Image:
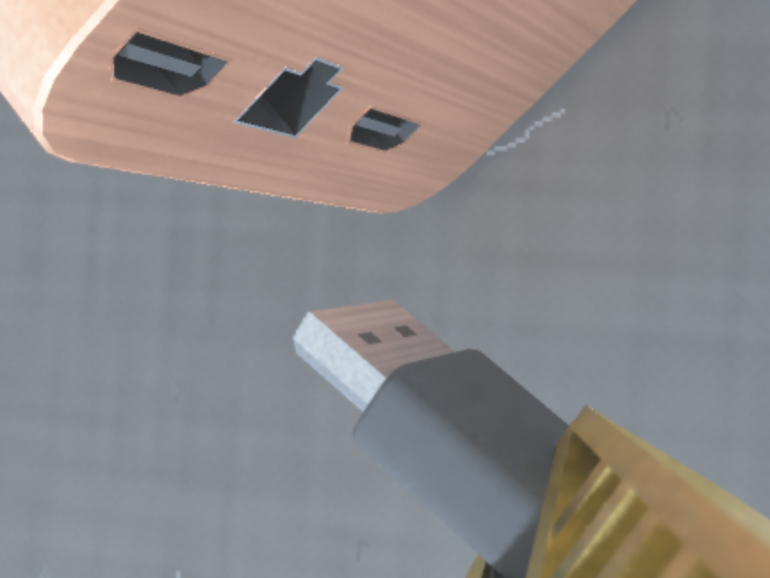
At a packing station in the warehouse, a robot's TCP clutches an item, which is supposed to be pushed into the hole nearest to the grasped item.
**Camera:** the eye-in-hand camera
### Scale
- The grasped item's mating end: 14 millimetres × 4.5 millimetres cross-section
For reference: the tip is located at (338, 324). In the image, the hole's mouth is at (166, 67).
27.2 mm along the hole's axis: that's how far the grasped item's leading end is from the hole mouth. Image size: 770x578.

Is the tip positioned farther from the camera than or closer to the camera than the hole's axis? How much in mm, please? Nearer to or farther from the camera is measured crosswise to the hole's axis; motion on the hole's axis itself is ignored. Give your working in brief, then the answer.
Tip at (338, 324), hole at (166, 67)
Gap along the axis ≈ 27.2 mm
Pushed straight in, it lands at (156, 96)
Its miss has a component of 17.1 px farther from the camera
Scale that way ≈ 5.66 px/mm
Offset = 17.1 / 5.66 = 3.0 mm
Final answer: 3.0 mm farther

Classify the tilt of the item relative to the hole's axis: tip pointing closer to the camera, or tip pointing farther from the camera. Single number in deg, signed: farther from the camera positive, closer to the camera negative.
+4

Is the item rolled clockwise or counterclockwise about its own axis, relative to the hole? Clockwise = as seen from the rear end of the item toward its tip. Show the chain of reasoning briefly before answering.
Across its tip, its midline runs from (325, 345) to (351, 303)
Matched to the hole, that would run from (323, 345) to (353, 303)
So it's rolled about 6° counterclockwise
Final answer: Counterclockwise

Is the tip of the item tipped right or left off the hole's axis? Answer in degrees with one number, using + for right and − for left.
-10

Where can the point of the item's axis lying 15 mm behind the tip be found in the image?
(467, 436)

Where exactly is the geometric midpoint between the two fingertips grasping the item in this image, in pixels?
(594, 526)

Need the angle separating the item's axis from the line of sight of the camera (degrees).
69
